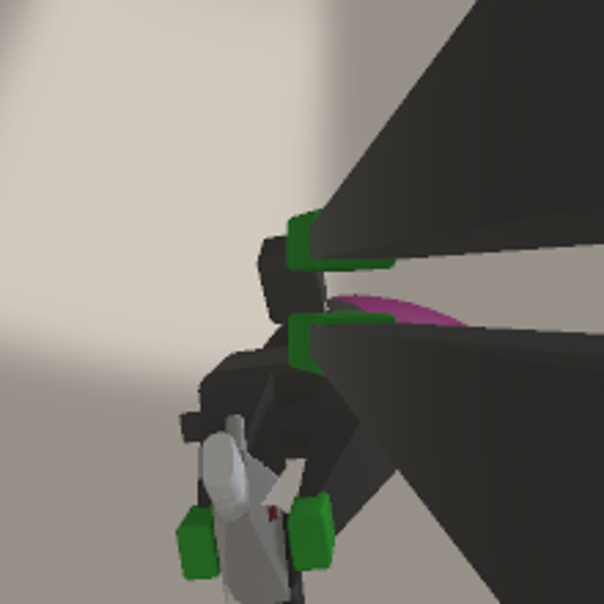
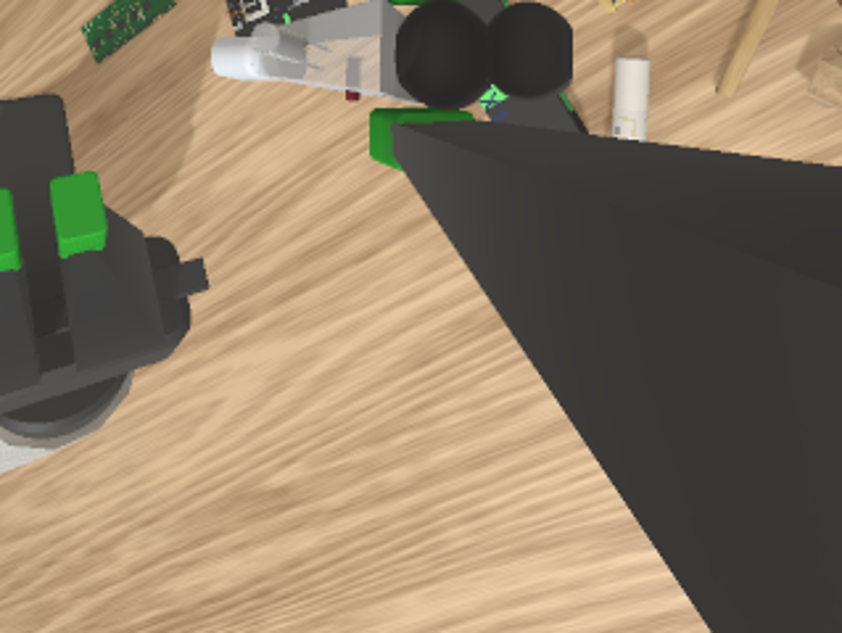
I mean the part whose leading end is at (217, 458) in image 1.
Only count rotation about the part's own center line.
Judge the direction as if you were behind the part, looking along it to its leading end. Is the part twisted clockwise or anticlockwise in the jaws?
clockwise
